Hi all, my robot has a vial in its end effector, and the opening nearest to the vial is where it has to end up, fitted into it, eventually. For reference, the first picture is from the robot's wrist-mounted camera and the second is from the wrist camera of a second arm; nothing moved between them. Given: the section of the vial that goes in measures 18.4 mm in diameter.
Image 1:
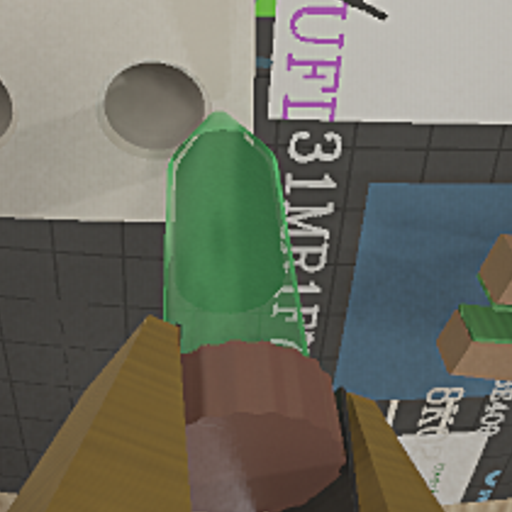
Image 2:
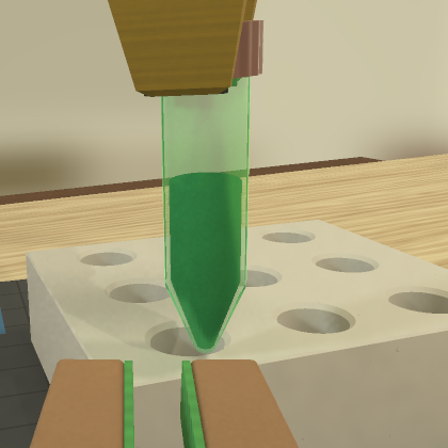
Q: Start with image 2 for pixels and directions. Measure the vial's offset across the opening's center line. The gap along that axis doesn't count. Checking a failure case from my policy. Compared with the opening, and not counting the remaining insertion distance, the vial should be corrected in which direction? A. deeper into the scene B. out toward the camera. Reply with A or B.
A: A
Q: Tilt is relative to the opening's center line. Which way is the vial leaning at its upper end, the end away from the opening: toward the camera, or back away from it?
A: Toward the camera
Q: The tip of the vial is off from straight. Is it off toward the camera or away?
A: away
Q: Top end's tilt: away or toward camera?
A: toward
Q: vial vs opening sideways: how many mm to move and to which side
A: 4.3 mm, left
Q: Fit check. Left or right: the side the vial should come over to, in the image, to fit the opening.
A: Left
